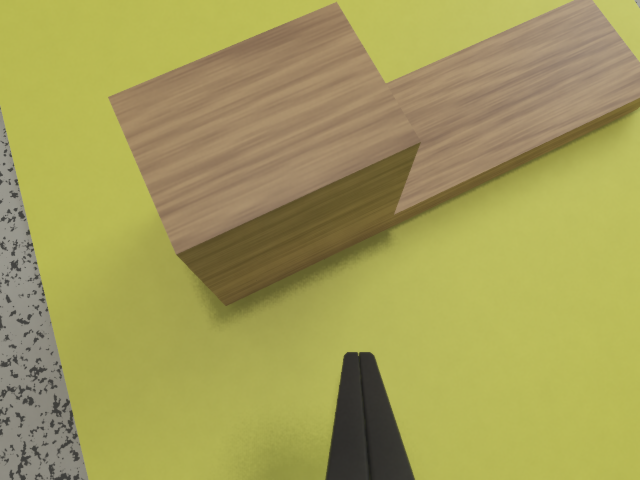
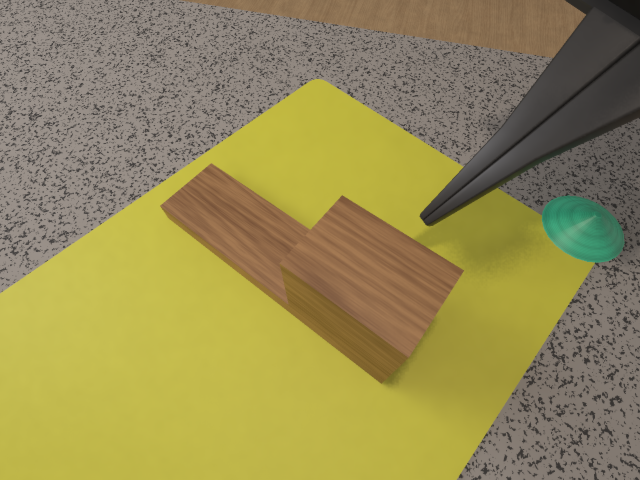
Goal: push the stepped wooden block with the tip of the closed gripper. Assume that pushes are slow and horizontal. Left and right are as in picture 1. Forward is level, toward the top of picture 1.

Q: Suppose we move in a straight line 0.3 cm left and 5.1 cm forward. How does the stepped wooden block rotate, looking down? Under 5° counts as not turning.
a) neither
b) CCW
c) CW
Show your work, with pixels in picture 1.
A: The push goes from (358, 358) to (344, 188).
In picture 1, it goes mostly up.
The center of mass is at (340, 154). Projected to the push's height, it's at (341, 148).
The push's line passes through the center of mass.
Pushing up, through the center of mass, slides it with almost no turn.
Answer: a

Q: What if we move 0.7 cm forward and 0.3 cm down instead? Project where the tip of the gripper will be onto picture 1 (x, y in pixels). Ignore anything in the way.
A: (357, 336)
